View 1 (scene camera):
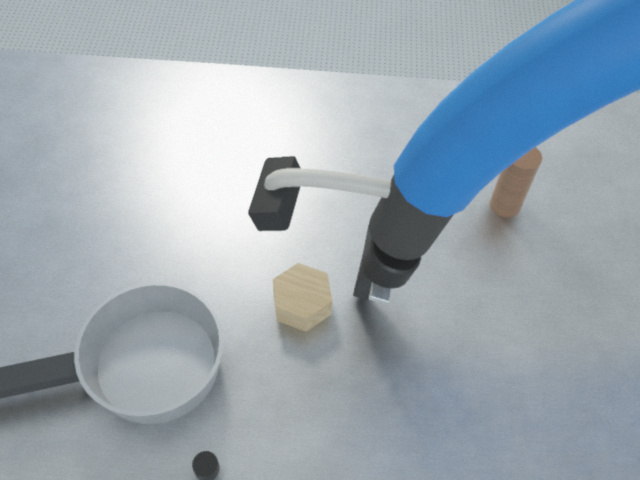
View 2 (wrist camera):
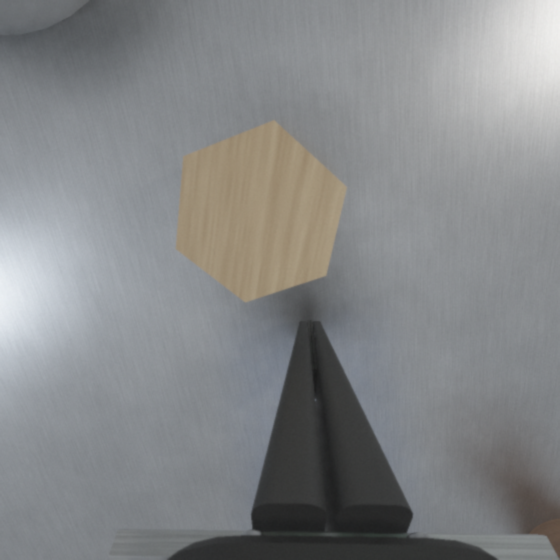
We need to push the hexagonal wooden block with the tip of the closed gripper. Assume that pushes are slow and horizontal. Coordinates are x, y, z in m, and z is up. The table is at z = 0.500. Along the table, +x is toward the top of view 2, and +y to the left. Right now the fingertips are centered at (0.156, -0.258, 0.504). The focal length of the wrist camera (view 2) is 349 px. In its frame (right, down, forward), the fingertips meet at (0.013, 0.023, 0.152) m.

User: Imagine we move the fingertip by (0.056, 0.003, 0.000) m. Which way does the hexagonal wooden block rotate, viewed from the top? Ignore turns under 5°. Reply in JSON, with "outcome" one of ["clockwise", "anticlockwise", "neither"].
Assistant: {"outcome": "anticlockwise"}
